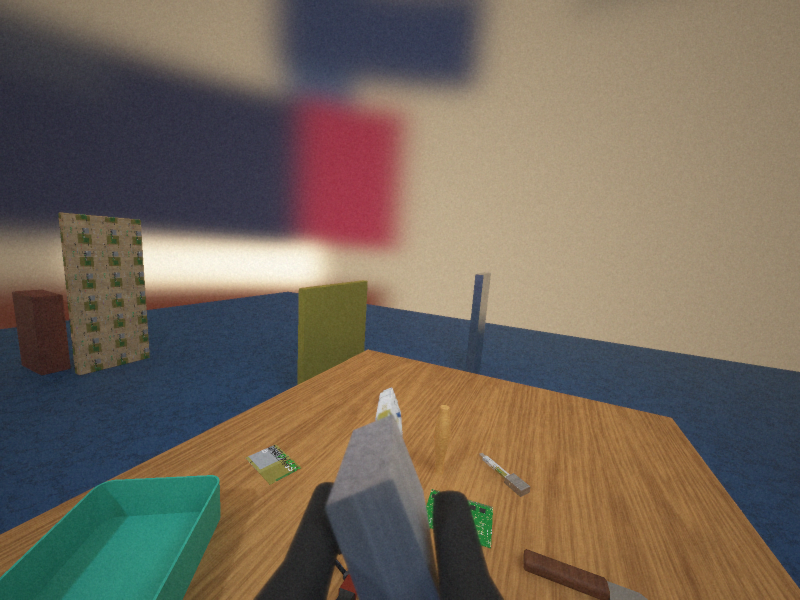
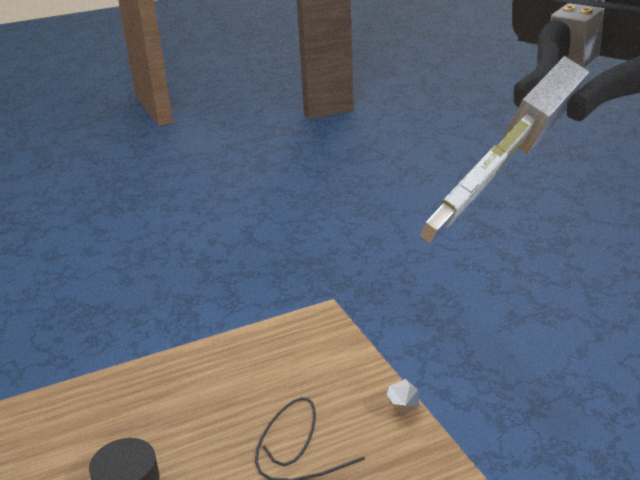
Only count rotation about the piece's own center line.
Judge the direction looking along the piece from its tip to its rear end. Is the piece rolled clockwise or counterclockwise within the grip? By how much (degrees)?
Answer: clockwise, 25.3°

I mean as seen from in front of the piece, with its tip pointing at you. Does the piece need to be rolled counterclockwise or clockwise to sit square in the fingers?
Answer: counterclockwise

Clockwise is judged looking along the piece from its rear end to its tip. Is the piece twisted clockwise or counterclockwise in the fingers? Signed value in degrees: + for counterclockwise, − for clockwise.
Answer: 25.3
